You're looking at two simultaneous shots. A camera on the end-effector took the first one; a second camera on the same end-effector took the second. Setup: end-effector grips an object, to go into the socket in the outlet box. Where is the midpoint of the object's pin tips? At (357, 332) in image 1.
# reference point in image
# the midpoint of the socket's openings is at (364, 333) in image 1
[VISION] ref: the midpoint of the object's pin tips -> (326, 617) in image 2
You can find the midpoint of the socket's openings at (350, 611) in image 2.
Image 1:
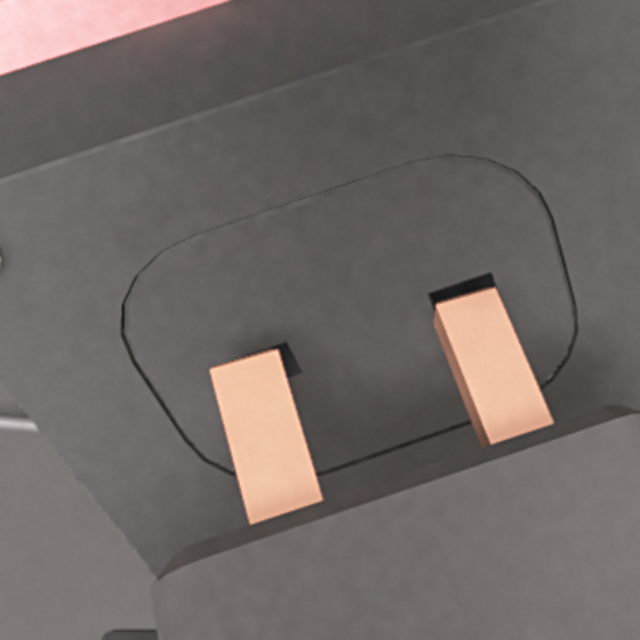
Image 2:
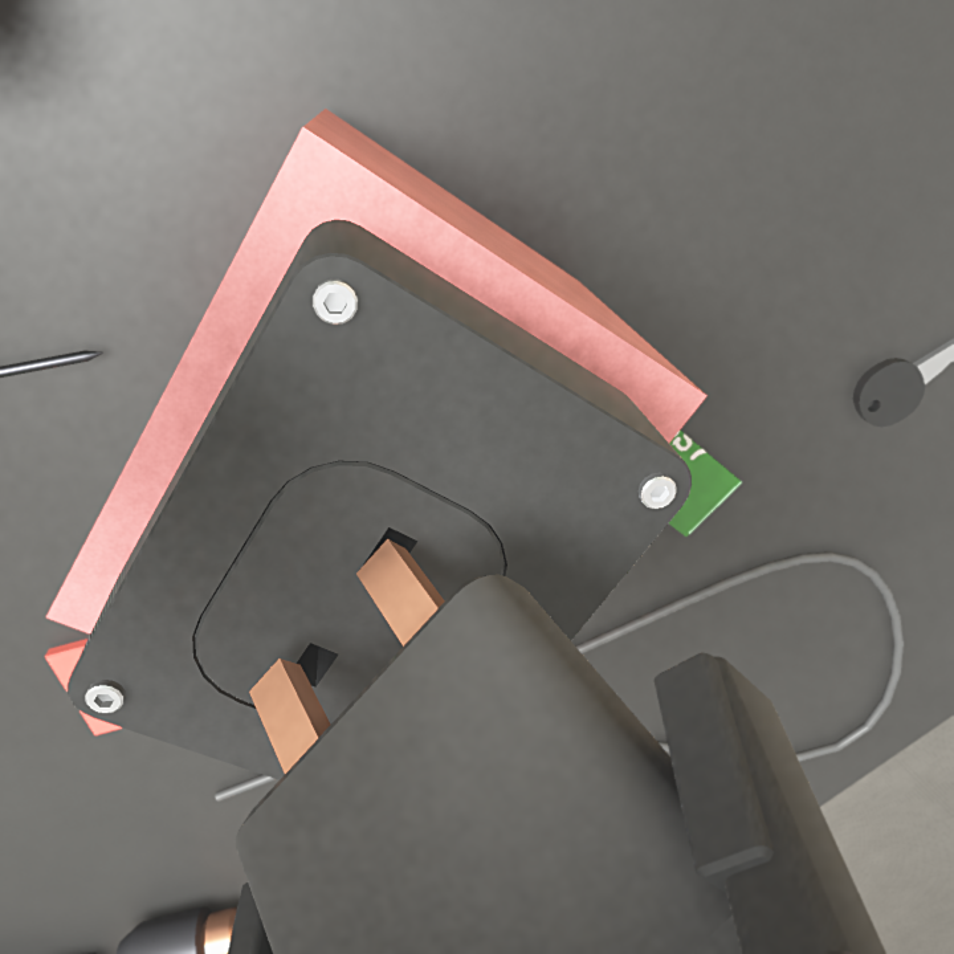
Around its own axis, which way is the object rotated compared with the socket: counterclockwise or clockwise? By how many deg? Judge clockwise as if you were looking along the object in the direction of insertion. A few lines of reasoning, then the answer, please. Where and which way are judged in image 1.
Across its tip, its midline runs from (211, 373) to (491, 293)
Matched to the socket, that would run from (220, 386) to (491, 278)
So it's rolled about 13° clockwise
Answer: clockwise, 13°

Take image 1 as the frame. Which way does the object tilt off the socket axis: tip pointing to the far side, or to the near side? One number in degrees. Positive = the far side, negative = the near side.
-24

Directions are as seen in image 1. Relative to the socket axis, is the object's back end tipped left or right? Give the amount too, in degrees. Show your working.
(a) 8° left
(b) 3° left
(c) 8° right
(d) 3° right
Tip at (357, 332)
20 mm back along its center line: (423, 523)
If it were straight, that would be at (383, 485)
The difference has a component of 34.0 px right
At about 11.86 px/mm, that's 34.0 / 11.86 = 2.9 mm
Its back end leans asin(2.9 / 20) = 8° that way, so its tip points left
Answer: c

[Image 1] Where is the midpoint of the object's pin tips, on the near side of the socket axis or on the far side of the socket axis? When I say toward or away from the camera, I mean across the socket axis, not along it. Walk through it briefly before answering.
Image 1: tip at (357, 332), socket at (364, 333)
Image 2: tip at (326, 617), socket at (350, 611)
Let g be the gap along the axis, d the offset away from image 1's camera, and s the offset to the right in image 1
s ≈ -0.7 mm
In image 1 it looks -0.3 mm out along the axis: 0.64 g + 0.77 d = -0.3
In image 2 it looks -3.2 mm across the axis (right is positive): 0.77 d + 0.64 s = -3.2
Solving: g = 3.8 mm, d = -3.6 mm
Answer: near side
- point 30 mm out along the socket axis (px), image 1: (407, 572)
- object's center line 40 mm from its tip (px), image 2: (477, 880)
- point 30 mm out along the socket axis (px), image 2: (348, 778)
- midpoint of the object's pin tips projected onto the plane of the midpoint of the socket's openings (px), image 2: (327, 600)
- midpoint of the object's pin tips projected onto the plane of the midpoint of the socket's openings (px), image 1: (353, 307)
